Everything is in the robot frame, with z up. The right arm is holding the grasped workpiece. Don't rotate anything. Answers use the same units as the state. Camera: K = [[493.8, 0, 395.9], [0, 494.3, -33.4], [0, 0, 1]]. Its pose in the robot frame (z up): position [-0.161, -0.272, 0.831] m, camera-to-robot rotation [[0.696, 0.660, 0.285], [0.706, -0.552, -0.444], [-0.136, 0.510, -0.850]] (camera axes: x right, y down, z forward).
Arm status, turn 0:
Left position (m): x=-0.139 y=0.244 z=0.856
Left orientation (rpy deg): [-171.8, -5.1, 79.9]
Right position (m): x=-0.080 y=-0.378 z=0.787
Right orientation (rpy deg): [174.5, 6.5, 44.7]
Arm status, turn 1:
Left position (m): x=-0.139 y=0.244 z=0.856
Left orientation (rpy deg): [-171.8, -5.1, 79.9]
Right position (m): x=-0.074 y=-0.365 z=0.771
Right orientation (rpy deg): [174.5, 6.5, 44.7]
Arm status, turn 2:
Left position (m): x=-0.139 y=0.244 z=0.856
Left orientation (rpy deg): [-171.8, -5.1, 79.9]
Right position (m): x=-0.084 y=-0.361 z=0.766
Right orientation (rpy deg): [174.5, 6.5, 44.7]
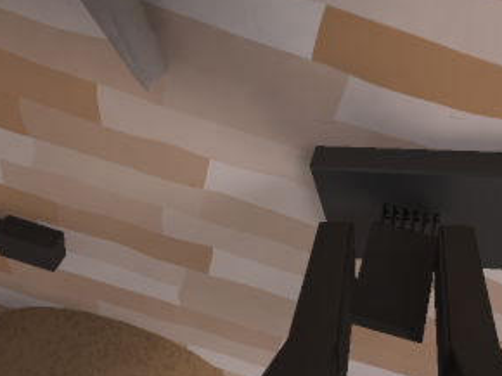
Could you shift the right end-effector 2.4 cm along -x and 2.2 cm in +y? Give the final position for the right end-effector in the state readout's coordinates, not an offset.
x=-0.108 y=-0.339 z=0.766
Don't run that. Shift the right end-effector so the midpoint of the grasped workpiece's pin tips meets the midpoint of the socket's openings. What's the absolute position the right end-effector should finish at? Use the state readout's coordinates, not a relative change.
x=-0.082 y=-0.363 z=0.765
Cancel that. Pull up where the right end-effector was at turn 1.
x=-0.074 y=-0.365 z=0.771
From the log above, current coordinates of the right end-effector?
x=-0.084 y=-0.361 z=0.766
